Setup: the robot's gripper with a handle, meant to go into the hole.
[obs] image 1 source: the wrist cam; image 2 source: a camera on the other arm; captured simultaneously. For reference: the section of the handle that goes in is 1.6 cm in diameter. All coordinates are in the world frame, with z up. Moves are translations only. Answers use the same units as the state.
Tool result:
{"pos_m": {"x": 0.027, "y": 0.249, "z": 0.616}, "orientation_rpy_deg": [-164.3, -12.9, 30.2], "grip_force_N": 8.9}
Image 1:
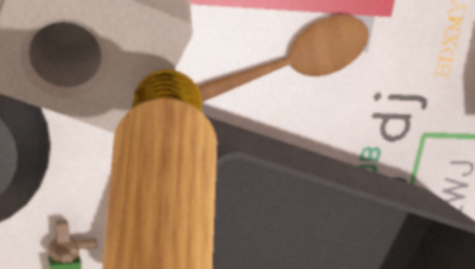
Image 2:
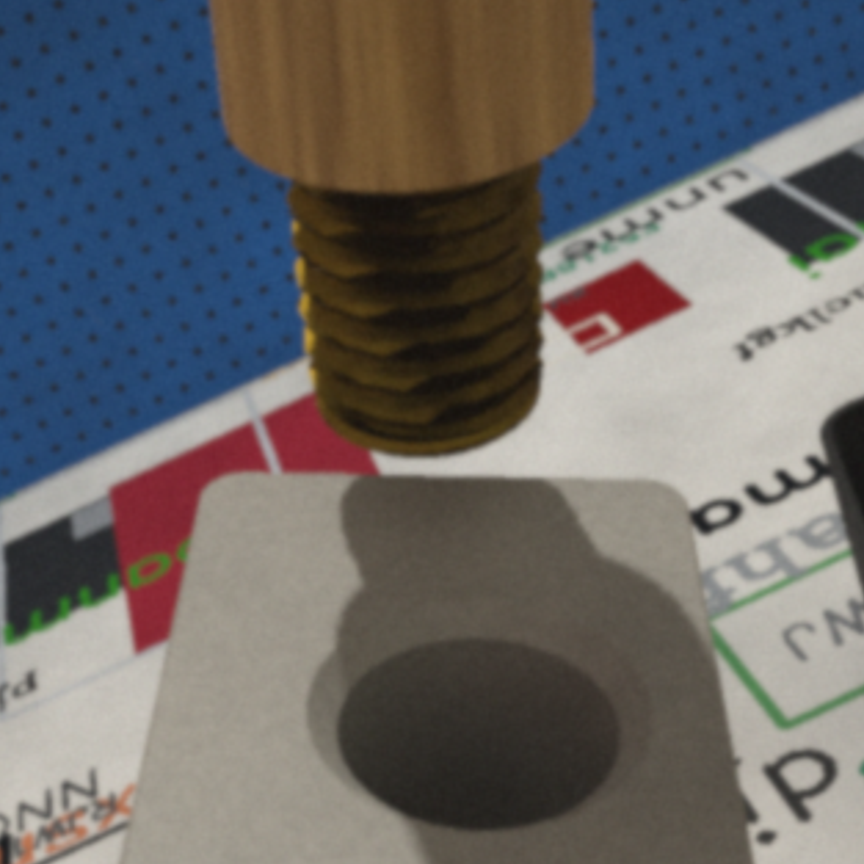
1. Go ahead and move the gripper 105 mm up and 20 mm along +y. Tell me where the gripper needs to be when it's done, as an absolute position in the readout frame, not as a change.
{"x": 0.027, "y": 0.269, "z": 0.721}
